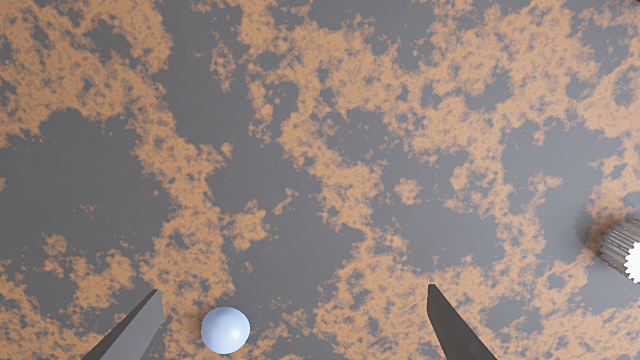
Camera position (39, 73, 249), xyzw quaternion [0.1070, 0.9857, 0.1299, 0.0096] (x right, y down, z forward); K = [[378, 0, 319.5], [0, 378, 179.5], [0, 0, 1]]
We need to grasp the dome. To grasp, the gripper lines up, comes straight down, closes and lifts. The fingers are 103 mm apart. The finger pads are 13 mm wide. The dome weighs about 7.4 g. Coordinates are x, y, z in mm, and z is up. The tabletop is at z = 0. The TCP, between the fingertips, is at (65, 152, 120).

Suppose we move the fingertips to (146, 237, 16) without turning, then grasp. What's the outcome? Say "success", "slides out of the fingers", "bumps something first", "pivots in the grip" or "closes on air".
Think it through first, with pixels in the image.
Open fingertips: (149, 343) and (291, 340)
Their height above the table: 16 mm
Way in: clear.
The fingers overlap it by 3 mm from their tips.
They meet a corner or a slope.
That's too steep for friction to hold.
Answer: slides out of the fingers
